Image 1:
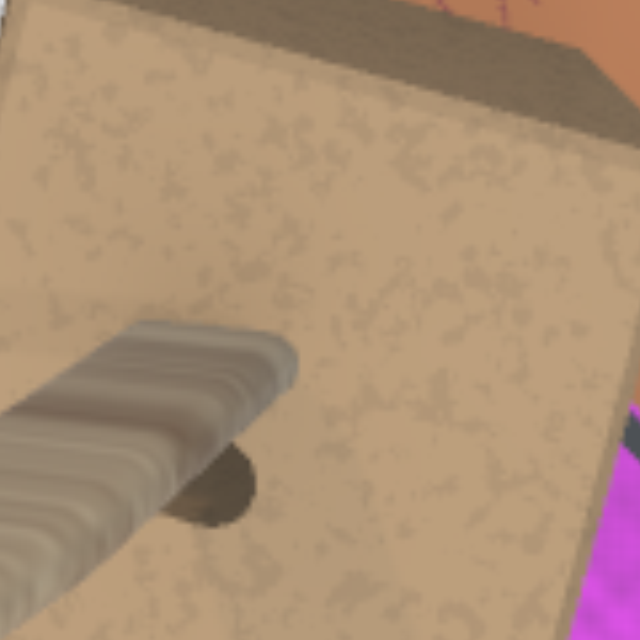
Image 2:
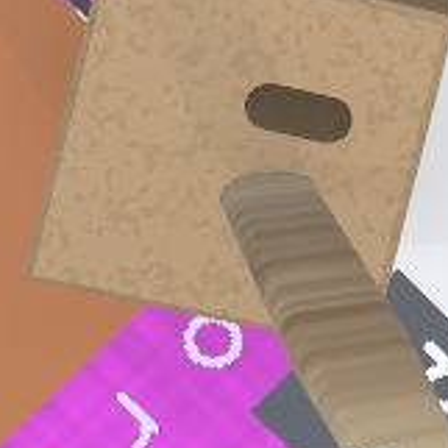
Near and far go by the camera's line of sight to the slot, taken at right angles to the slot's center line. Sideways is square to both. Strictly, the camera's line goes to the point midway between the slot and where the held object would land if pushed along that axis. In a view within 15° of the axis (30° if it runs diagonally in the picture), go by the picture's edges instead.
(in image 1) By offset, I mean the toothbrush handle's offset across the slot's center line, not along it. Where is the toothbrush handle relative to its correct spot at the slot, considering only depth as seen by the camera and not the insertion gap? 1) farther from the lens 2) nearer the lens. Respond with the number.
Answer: 2

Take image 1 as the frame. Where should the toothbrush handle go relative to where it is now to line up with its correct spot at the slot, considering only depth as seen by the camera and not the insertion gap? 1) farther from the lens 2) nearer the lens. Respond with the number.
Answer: 1

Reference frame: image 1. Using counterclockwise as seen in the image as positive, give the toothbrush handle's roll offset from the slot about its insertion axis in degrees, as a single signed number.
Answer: 14

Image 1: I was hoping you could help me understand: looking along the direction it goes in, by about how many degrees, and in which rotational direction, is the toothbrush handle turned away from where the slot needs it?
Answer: 14° counterclockwise

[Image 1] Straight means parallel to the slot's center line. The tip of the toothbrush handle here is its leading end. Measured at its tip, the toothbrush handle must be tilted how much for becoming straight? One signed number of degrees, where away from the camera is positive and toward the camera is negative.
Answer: -6°

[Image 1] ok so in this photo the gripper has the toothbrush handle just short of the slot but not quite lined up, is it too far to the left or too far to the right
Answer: too far to the right

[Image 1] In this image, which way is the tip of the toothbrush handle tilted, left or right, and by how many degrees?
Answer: Right, 15 degrees

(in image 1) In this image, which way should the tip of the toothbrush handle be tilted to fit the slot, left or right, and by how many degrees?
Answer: Left, 15 degrees
